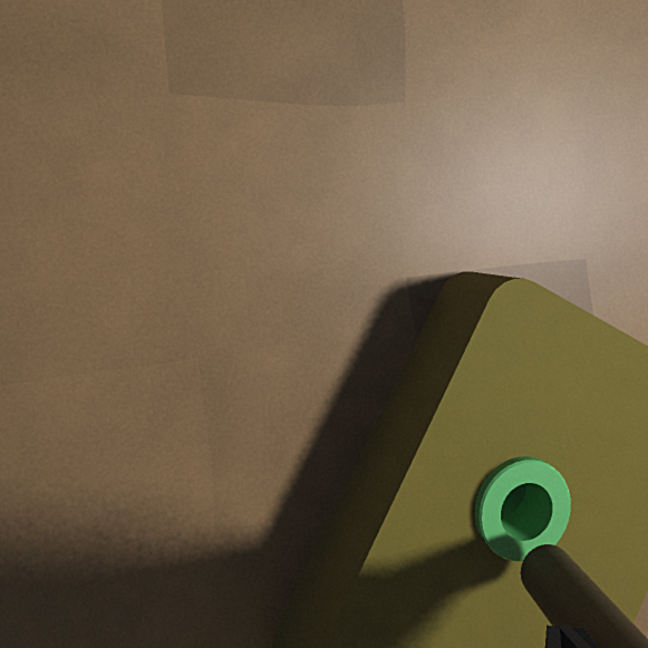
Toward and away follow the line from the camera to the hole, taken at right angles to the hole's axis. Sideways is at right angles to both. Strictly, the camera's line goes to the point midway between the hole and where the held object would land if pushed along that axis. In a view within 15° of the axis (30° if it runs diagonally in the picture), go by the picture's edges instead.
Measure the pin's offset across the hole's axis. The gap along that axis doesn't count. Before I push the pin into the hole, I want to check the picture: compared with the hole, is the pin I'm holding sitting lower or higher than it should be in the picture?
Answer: lower
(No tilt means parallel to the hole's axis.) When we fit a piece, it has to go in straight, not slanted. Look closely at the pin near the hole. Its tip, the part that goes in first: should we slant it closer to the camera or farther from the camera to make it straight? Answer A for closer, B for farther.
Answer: A
